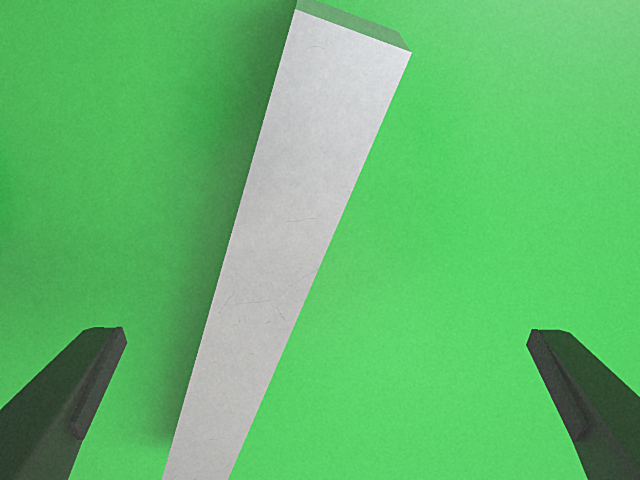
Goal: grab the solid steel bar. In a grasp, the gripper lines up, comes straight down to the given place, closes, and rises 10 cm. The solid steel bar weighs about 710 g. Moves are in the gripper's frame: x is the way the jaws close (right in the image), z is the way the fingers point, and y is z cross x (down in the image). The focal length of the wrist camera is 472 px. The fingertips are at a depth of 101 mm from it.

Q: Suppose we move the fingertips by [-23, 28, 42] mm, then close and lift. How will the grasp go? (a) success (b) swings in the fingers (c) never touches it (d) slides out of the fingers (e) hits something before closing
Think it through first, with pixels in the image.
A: Open fingertips: [117, 298] and [385, 299]
Their height above the table: 6 mm
Way in: clear.
The fingers overlap it by 15 mm from their tips.
Width at the pads: 26 mm
Once gripped, the pads press on it about 20° from head-on.
Weight: about 710 g
Center of mass: [250, 312], 2 mm horizontally from the middle of where it's gripped
The pads can hold that.
Answer: a

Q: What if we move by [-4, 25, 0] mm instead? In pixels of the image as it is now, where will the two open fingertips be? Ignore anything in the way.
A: [132, 407] and [485, 409]

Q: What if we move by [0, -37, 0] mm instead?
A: [75, 176] and [585, 180]
